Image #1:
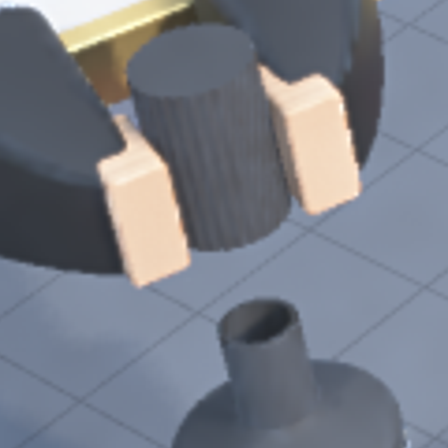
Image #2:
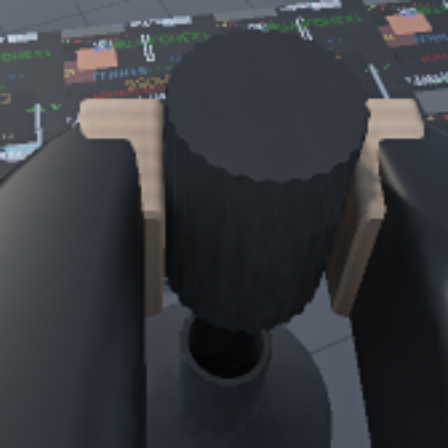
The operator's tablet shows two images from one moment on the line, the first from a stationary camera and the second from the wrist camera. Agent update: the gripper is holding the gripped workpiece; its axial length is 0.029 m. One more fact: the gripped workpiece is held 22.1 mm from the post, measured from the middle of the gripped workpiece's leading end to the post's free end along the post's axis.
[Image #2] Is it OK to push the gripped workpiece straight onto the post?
Yes. It's lined up and straight, so guide it straight on.
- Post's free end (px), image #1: [257, 322]
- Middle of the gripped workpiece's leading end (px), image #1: [229, 213]
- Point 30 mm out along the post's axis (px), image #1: [219, 170]
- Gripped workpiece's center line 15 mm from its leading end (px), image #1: [209, 135]
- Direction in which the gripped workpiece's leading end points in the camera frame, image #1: [0.14, 0.81, 0.57]
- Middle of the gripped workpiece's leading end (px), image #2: [240, 255]
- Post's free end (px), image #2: [225, 340]
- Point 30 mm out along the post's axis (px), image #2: [244, 223]
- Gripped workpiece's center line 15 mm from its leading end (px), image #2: [252, 183]
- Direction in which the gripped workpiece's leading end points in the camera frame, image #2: [0.00, 0.71, 0.70]
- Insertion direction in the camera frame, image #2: [0.00, 0.71, 0.70]
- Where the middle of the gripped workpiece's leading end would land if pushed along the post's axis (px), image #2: [227, 337]
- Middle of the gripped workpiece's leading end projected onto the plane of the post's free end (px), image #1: [257, 324]
